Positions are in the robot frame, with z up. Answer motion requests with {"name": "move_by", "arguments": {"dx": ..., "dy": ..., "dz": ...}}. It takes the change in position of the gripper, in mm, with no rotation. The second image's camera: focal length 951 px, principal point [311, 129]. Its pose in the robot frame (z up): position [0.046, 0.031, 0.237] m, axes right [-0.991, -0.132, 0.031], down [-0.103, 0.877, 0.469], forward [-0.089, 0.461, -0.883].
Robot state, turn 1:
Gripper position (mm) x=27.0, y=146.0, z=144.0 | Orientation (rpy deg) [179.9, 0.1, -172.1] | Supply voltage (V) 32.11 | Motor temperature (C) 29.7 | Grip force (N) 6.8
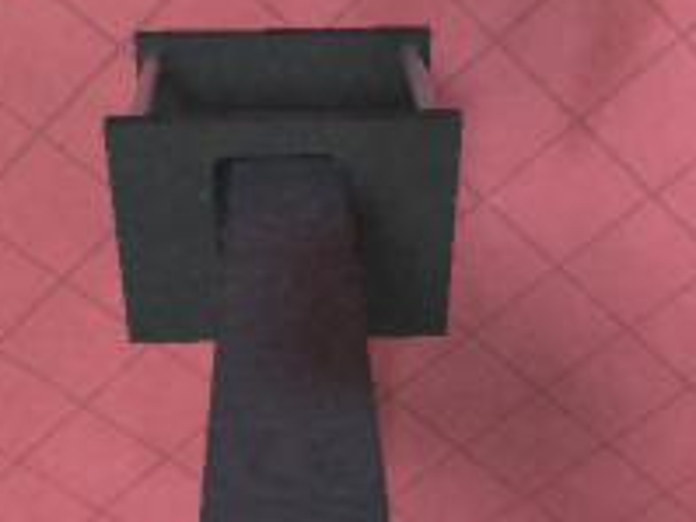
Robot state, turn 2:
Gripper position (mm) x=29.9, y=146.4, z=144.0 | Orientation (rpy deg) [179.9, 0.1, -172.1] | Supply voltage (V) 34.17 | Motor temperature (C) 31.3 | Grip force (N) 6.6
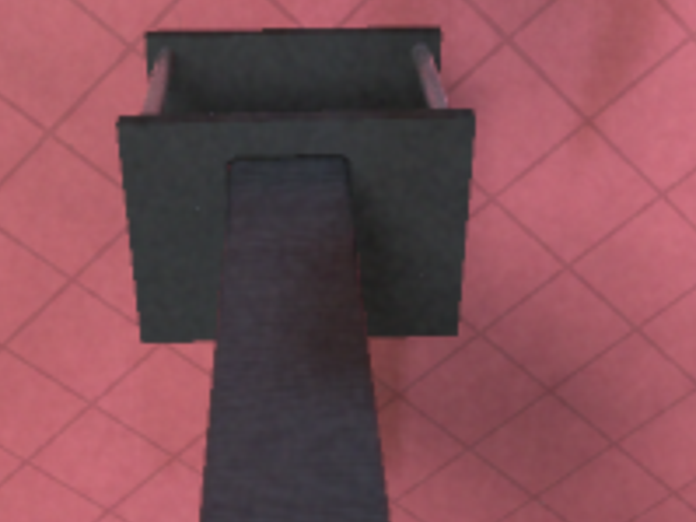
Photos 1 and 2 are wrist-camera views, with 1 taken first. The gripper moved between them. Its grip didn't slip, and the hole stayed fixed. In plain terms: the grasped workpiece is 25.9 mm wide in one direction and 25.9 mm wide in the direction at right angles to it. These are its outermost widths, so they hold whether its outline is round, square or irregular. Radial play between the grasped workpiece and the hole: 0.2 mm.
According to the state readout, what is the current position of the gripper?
x=29.9, y=146.4, z=144.0

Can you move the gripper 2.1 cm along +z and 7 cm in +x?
{"name": "move_by", "arguments": {"dx": 70.0, "dy": 0.0, "dz": 21.0}}

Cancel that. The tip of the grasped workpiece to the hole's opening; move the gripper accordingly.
{"name": "move_by", "arguments": {"dx": 0.0, "dy": 0.0, "dz": -0.2}}

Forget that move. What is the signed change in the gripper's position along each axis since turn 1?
x=2.9, y=0.4, z=0.0
